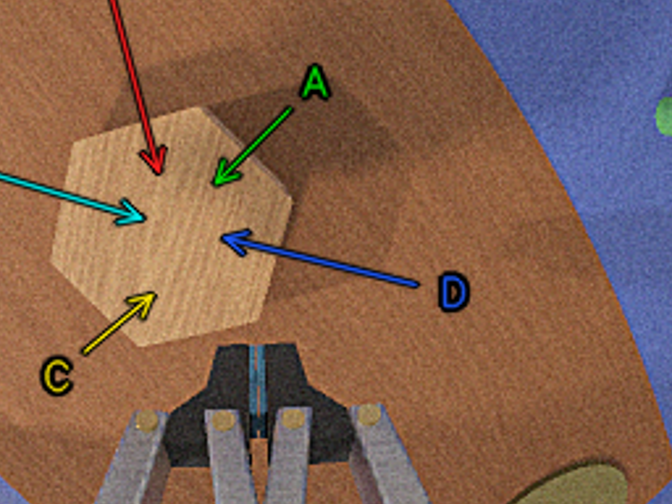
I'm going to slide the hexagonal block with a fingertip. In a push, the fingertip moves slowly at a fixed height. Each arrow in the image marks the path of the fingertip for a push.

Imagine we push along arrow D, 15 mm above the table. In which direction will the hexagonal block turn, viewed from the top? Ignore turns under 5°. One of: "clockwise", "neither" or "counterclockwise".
neither

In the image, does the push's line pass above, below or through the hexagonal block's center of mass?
Through it

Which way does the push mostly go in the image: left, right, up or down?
left

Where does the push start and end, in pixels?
From (416, 284) to (225, 238)
